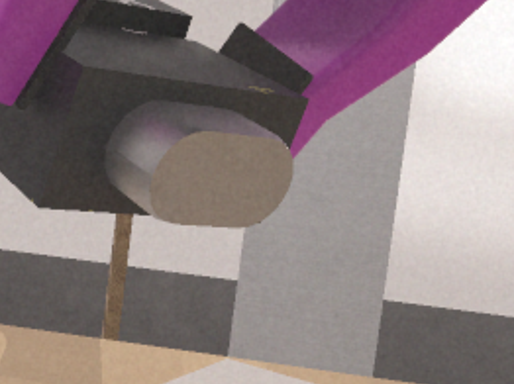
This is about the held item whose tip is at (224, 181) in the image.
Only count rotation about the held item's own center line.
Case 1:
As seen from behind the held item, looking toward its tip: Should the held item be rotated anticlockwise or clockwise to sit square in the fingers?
Anticlockwise
